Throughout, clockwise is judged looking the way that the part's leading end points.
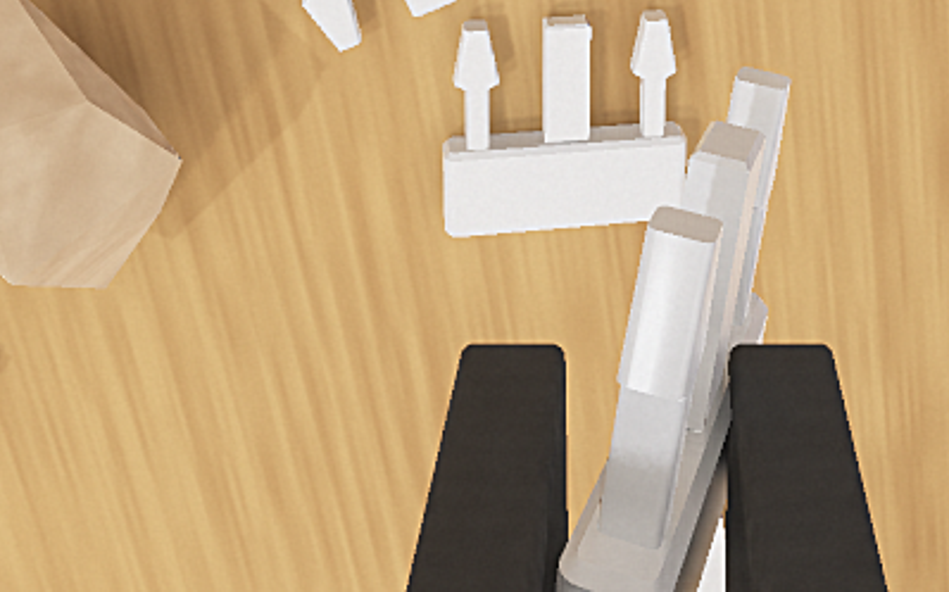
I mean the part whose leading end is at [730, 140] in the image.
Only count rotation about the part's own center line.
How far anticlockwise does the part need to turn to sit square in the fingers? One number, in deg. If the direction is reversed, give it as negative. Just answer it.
-14

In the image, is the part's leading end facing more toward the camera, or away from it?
Toward
